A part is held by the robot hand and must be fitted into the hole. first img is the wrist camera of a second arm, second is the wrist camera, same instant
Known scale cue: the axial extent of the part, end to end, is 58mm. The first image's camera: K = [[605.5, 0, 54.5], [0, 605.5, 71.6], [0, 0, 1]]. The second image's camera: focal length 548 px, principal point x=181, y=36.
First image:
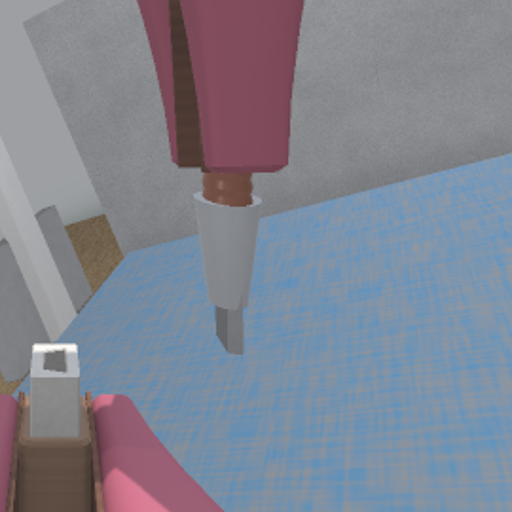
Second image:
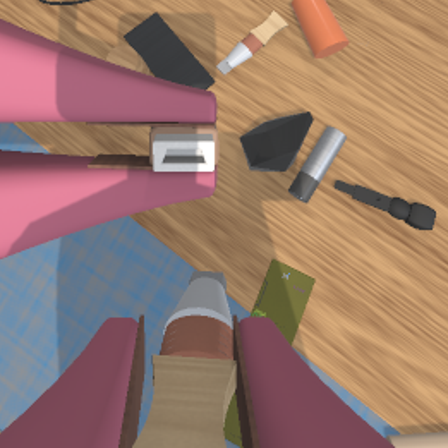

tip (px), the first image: x=228, y=343
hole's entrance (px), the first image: x=54, y=359
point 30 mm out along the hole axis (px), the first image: x=54, y=164
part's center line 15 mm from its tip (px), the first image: x=227, y=252
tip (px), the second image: x=208, y=275
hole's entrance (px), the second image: x=183, y=156
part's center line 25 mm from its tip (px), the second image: x=199, y=337
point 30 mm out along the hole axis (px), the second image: x=183, y=200
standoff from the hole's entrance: 0.1 cm
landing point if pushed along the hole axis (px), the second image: x=208, y=274
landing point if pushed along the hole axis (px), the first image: x=228, y=347
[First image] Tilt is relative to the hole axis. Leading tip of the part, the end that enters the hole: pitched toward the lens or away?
Away
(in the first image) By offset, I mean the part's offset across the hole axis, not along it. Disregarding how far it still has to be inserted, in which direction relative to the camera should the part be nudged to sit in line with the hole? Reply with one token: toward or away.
toward
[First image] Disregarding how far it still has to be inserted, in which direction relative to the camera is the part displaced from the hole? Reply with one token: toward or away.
away
